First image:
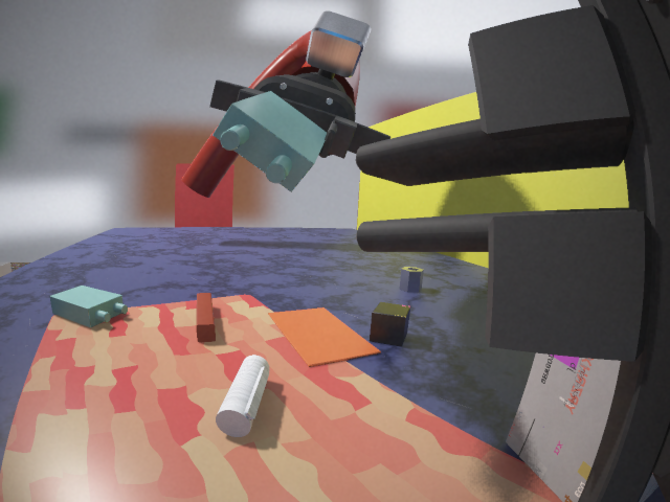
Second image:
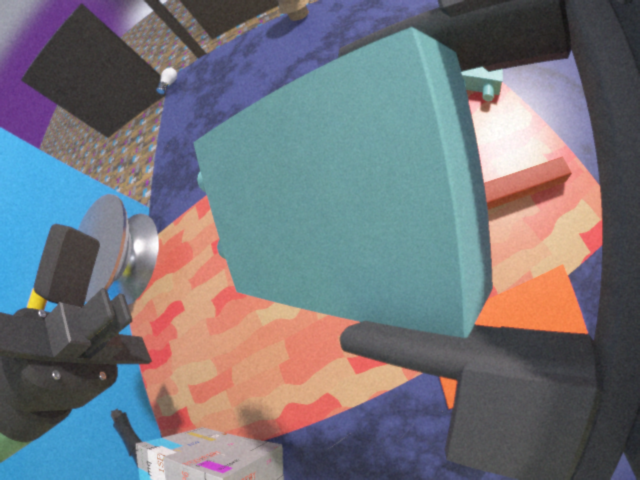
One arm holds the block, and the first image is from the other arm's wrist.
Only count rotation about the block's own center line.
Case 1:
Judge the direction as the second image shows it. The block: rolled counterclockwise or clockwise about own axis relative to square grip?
Counterclockwise

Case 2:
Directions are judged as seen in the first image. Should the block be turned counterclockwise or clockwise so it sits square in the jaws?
Counterclockwise

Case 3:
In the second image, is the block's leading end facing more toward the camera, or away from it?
Away
